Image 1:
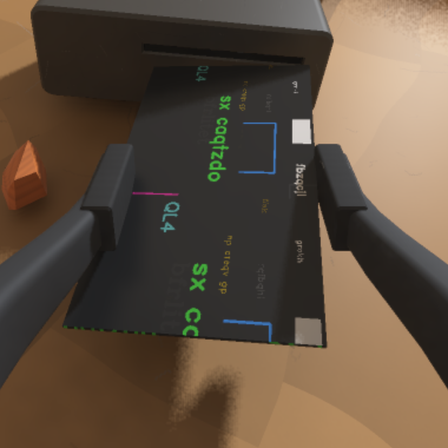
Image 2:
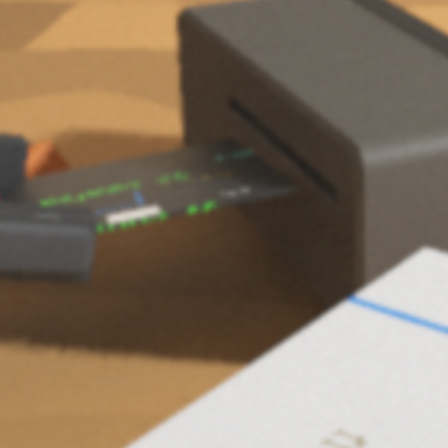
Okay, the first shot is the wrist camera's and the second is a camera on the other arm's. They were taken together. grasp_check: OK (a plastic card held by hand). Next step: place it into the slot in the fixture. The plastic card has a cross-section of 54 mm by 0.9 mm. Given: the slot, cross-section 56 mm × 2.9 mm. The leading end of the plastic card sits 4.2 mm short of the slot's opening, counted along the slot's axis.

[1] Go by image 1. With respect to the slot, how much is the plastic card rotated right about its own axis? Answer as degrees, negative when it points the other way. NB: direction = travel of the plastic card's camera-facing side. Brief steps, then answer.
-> Across its tip, its midline runs from (158, 67) to (305, 65)
Matched to the slot, that would run from (156, 55) to (303, 77)
So it's rolled about 12° left
Final answer: -12
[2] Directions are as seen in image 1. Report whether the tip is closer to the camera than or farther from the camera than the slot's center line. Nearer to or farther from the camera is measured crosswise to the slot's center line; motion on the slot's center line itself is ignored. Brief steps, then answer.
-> Image 1: tip at (230, 66), slot at (223, 55)
Image 2: tip at (263, 161), slot at (279, 147)
Let g be the gap along the axis, d the offset away from image 1's camera, and s the offset to the right in image 1
s ≈ 2.2 mm
In image 1 it looks 3.8 mm out along the axis: 0.57 g + 0.82 d - 0.01 s = 3.8
In image 2 it looks 3.4 mm out along the axis: 0.94 g + 0.1 d - 0.33 s = 3.4
Solving: g = 4.2 mm, d = 1.7 mm
Final answer: Farther
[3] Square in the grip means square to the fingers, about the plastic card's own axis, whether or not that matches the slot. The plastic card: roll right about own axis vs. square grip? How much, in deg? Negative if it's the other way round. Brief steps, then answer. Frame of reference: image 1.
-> Across its tip, its midline runs from (158, 67) to (305, 65)
Square in the fingers, that would run from (157, 61) to (304, 71)
So it's rolled about 6° left
Final answer: -6
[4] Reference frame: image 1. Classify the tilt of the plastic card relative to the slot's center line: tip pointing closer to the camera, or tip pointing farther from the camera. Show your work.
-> If it were straight, the plastic card would be seen about 36° from end-on
It's seen about 40° from end-on
Its tail end leans 40 - 36 = 4° farther from the camera, so its tip points closer to the camera
Final answer: Closer
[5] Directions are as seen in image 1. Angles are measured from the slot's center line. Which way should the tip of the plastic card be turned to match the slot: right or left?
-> Left
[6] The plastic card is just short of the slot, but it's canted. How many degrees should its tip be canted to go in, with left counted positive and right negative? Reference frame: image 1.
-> +6°
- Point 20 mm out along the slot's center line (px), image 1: (223, 91)
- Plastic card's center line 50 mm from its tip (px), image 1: (211, 187)
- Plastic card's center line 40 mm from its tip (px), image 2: (65, 201)
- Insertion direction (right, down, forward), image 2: [0.90, -0.18, 0.40]
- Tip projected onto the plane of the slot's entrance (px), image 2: (283, 157)
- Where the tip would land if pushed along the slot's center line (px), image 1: (230, 59)
